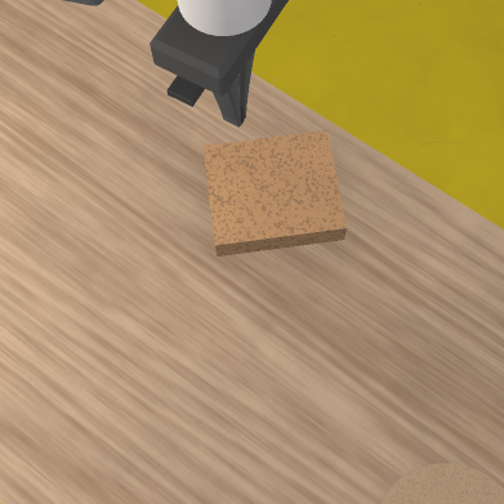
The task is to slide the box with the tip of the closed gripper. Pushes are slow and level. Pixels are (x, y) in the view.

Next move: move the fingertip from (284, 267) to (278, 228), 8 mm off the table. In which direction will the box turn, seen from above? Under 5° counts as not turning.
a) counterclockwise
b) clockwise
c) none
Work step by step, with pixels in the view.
In the view, it goes mostly up.
The center of mass is at (273, 192).
The push's line passes through the center of mass.
Pushing up, through the center of mass, slides it with almost no turn.
Answer: c
